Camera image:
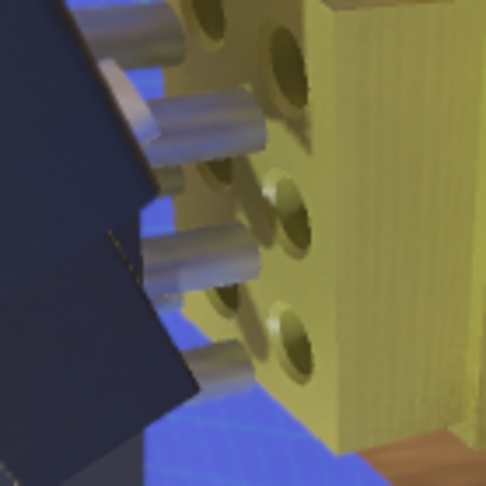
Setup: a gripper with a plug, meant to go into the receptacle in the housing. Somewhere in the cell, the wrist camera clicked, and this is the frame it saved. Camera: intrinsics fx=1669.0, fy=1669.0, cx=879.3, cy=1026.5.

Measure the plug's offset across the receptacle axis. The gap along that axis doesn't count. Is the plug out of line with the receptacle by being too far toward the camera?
No
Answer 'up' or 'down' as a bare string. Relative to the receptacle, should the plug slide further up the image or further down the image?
up
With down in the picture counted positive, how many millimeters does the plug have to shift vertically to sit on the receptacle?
-1.6 mm
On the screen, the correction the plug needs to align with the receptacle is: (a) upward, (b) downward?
(a) upward
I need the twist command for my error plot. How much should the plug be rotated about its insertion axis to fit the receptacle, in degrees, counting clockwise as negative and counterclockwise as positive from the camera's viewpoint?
8.3°
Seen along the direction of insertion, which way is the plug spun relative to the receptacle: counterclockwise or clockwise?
It's spun clockwise.
